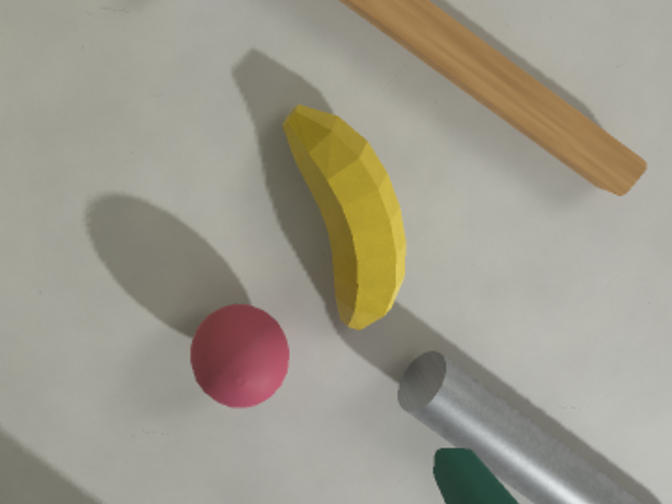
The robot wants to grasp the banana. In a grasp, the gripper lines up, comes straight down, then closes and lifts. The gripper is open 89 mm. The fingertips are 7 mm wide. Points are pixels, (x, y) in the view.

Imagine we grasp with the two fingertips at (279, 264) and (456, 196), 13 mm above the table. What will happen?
It's held firmly, and lifts cleanly.
